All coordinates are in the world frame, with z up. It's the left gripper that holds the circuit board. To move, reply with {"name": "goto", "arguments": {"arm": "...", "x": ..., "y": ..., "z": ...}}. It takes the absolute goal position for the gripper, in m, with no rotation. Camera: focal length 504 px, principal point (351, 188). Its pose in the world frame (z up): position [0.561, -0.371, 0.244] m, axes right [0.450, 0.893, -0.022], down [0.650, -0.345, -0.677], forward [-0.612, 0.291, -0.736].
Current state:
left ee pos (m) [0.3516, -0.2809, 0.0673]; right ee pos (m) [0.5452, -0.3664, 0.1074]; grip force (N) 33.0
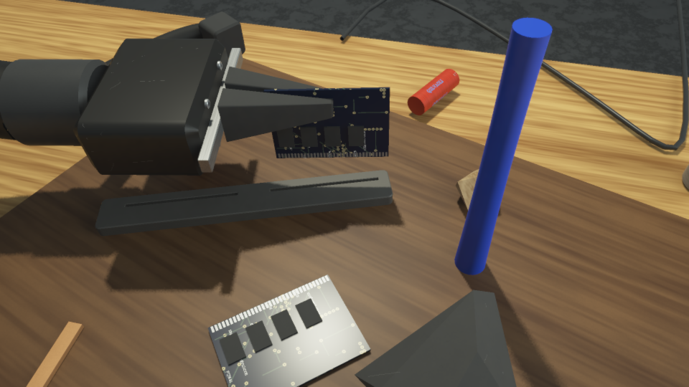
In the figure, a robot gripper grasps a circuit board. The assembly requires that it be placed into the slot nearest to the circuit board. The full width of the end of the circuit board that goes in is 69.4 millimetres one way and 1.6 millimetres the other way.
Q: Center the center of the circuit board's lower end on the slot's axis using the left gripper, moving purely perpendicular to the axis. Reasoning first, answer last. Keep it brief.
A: Now at [0.3516, -0.2809, 0.0673]
Move by [0.0016, -0.0075, 0.0000]
x: 0.3516 + 0.0016 = 0.3532
y: -0.2809 - 0.0075 = -0.2884
z: 0.0673 + 0.0000 = 0.0673
Answer: {"name": "goto", "arguments": {"arm": "left", "x": 0.3532, "y": -0.2884, "z": 0.0673}}

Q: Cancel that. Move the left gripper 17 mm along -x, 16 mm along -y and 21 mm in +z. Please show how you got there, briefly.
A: Now at [0.3516, -0.2809, 0.0673]
Move by [-0.0170, -0.0160, 0.0210]
x: 0.3516 - 0.0170 = 0.3346
y: -0.2809 - 0.0160 = -0.2969
z: 0.0673 + 0.0210 = 0.0883
Answer: {"name": "goto", "arguments": {"arm": "left", "x": 0.3346, "y": -0.2969, "z": 0.0883}}
